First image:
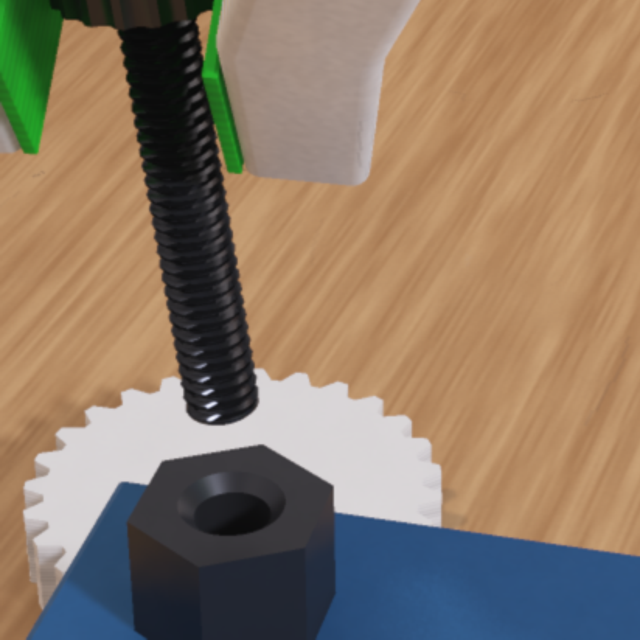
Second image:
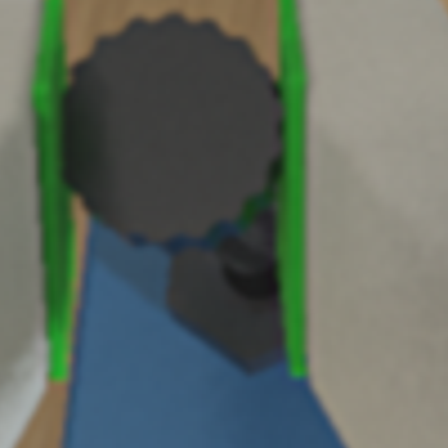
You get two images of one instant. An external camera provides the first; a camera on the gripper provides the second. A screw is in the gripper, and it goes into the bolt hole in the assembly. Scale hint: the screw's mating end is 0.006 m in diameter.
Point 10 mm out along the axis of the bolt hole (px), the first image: (227, 401)
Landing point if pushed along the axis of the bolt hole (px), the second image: (251, 255)
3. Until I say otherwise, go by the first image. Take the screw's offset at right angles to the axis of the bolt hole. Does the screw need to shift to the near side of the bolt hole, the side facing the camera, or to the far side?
near
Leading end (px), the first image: (223, 406)
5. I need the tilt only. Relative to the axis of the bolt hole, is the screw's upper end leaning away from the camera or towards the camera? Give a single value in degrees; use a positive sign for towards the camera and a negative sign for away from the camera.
-1
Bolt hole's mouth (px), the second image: (257, 261)
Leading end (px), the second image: (250, 237)
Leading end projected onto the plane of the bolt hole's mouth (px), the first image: (227, 498)
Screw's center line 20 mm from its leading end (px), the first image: (185, 187)
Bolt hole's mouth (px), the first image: (231, 503)
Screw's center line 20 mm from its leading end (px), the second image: (215, 190)
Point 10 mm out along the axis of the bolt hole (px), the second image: (256, 242)
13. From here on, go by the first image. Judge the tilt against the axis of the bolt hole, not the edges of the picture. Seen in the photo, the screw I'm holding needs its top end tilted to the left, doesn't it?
No
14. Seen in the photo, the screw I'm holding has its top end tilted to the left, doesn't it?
Yes
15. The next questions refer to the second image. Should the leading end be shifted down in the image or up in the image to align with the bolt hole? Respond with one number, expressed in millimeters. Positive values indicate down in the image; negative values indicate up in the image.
+1
